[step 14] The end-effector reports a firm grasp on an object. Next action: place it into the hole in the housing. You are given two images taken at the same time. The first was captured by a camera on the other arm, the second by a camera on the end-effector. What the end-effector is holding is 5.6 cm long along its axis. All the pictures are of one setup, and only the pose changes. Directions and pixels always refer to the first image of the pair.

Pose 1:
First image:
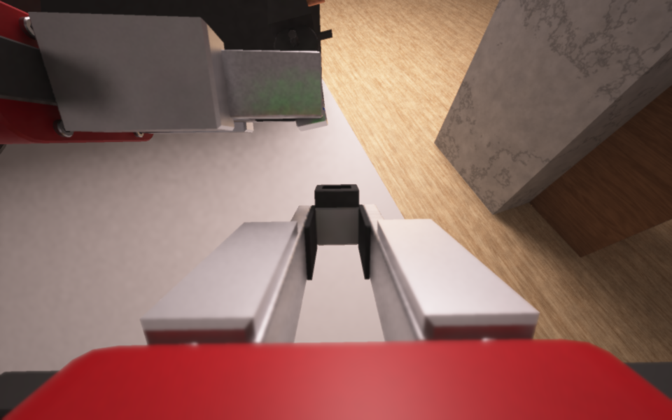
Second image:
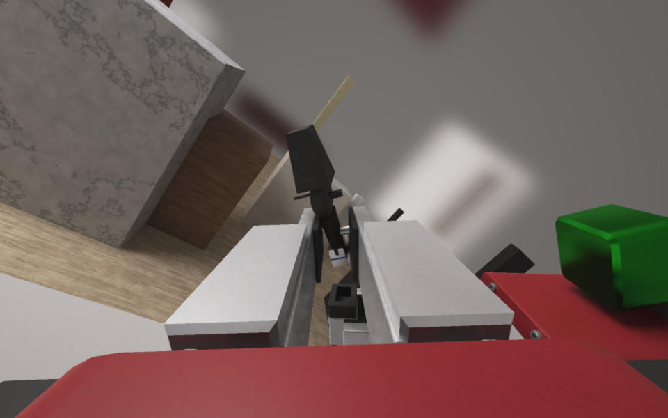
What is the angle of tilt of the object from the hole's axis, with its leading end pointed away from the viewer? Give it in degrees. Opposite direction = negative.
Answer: -14
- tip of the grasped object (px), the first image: x=313, y=126
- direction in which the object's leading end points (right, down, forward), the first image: [0.20, 0.98, 0.05]
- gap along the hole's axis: 24.3 mm

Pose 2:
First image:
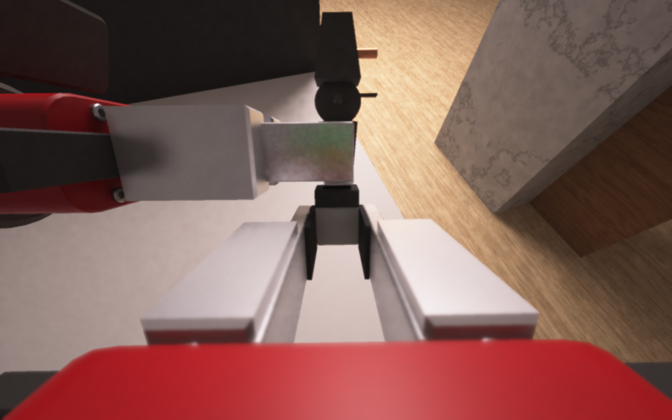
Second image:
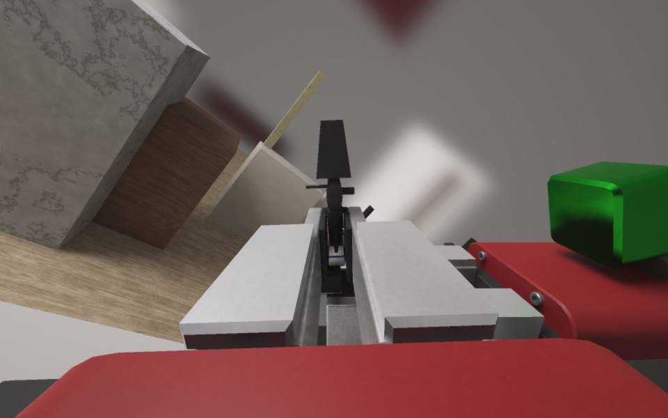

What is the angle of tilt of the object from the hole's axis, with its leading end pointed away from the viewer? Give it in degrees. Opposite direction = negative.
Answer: -2
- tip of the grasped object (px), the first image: x=338, y=183
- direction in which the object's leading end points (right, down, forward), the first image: [0.01, 0.97, 0.25]
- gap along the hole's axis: 2.4 mm
